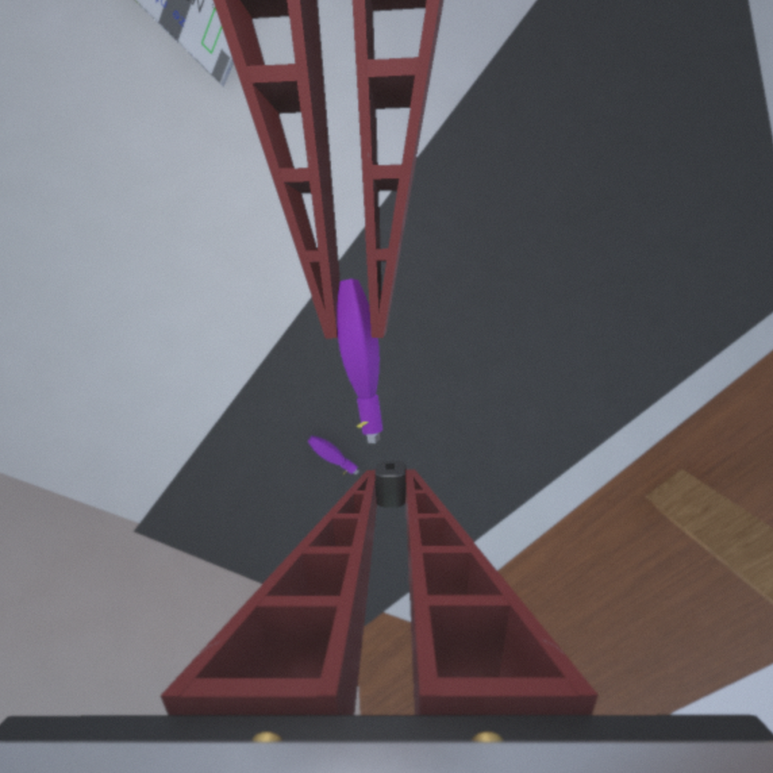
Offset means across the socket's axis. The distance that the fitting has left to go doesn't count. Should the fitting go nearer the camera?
Yes
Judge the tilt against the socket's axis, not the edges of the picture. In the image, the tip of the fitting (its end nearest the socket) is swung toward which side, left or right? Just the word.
right
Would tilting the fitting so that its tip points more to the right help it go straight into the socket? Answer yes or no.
no
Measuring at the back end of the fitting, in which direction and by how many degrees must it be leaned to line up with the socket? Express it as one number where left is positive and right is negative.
-6°
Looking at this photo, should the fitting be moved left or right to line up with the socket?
It should be moved right.
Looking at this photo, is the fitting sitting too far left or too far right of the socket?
It's sitting too far left.
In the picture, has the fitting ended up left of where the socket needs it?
Yes
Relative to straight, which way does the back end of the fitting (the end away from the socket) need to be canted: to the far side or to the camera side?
Camera side
